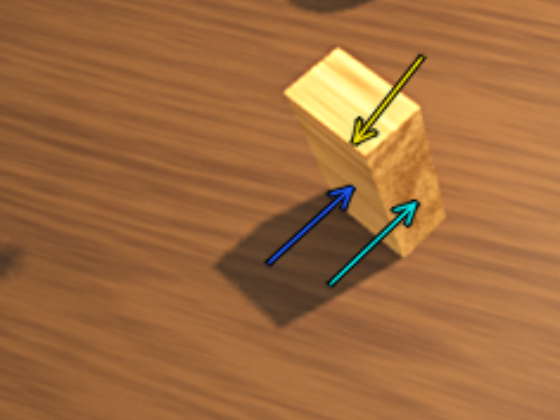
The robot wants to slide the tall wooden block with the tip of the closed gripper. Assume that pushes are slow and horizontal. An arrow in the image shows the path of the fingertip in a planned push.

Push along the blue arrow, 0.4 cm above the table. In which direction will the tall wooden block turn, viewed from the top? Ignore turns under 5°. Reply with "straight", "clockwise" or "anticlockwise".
clockwise
